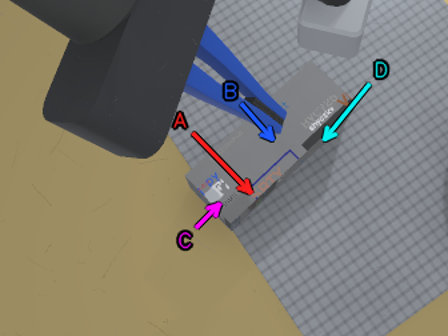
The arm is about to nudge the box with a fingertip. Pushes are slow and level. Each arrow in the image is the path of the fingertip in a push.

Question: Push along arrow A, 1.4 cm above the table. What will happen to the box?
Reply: It slides, and turns counterclockwise by about 30° (seen from above).
